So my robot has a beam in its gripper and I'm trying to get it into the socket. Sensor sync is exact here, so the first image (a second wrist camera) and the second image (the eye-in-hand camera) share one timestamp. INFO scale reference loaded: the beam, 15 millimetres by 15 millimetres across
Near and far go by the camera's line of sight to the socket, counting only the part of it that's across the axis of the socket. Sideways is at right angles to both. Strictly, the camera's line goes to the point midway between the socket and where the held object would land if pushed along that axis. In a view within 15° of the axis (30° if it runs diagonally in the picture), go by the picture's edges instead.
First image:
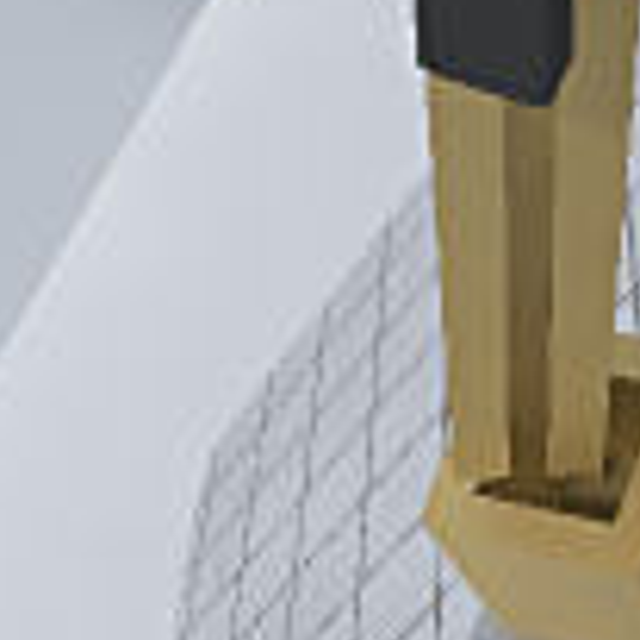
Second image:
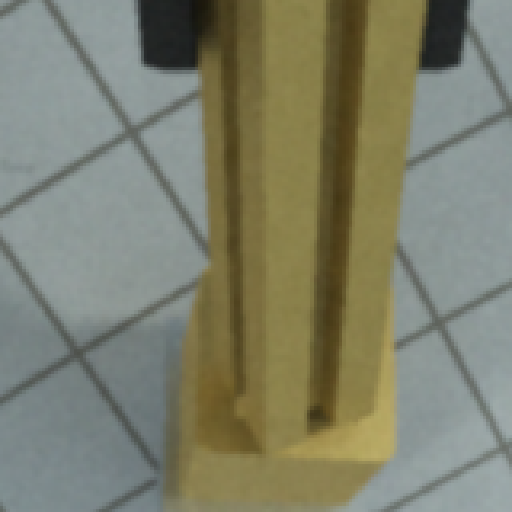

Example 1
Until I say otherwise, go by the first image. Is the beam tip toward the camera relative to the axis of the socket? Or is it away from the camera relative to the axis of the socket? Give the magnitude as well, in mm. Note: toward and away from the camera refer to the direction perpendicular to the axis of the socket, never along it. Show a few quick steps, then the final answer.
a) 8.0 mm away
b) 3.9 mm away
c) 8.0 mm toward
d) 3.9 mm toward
The first image: tip at [523, 412], socket at [569, 439]
The second image: tip at [294, 389], socket at [297, 361]
Let g be the gap along the axis, d the offset away from the first image's camera, and s the offset to the right in the first image
s ≈ -2.7 mm
In the first image it looks 4.6 mm out along the axis: 0.55 g + 0.83 d + 0.01 s = 4.6
In the second image it looks -3.3 mm out along the axis: 0.36 g - 0.88 d + 0.3 s = -3.3
Solving: g = 2.6 mm, d = 3.9 mm
Final answer: b
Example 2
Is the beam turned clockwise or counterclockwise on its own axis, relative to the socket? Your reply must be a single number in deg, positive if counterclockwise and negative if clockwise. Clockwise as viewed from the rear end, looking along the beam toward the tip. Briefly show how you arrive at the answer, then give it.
Across its tip, its midline runs from [450, 416] to [596, 409]
Matched to the socket, that would run from [455, 389] to [592, 436]
So it's rolled about 25° counterclockwise
Final answer: 25
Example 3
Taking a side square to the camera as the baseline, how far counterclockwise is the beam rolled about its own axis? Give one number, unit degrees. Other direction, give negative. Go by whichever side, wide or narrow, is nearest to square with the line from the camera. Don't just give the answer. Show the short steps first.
Across its tip, its midline runs from [450, 416] to [596, 409]
Square to the camera, that would run from [450, 412] to [597, 413]
So it's rolled about 3° counterclockwise
Final answer: 3
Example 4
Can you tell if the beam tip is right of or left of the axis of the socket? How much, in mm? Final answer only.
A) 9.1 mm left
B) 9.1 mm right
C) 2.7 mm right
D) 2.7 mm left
D
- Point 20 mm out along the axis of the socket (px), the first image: [511, 330]
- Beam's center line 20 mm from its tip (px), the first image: [524, 286]
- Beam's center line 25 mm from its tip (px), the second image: [298, 268]
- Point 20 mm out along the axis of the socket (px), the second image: [325, 306]
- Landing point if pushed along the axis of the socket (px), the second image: [291, 395]
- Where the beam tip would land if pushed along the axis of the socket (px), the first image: [530, 425]
